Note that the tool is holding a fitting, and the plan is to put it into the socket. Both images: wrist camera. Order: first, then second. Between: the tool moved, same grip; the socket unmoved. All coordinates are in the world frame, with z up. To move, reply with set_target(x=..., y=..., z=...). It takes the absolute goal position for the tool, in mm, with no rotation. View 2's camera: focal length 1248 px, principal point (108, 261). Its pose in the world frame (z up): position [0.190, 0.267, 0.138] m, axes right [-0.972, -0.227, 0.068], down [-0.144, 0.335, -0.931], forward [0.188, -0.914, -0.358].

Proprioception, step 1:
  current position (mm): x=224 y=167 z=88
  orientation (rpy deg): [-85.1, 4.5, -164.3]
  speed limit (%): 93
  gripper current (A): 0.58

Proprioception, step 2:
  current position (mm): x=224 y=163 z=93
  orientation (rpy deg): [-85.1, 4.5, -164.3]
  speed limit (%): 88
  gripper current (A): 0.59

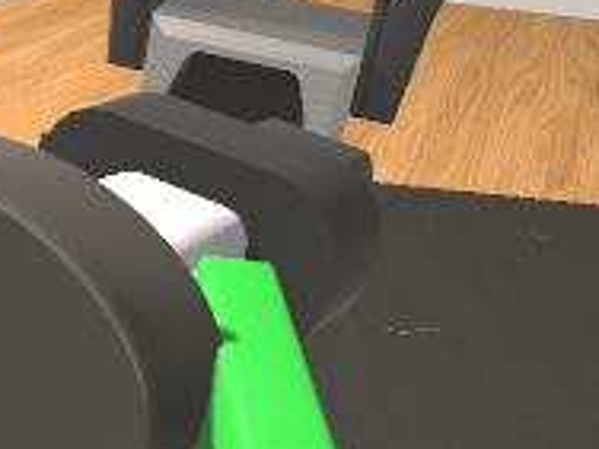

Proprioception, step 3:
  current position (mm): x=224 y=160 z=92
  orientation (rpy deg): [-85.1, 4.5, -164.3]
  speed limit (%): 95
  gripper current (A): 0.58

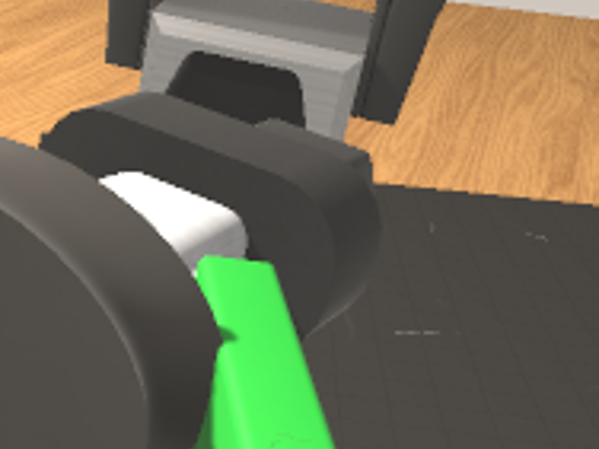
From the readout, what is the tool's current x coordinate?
224
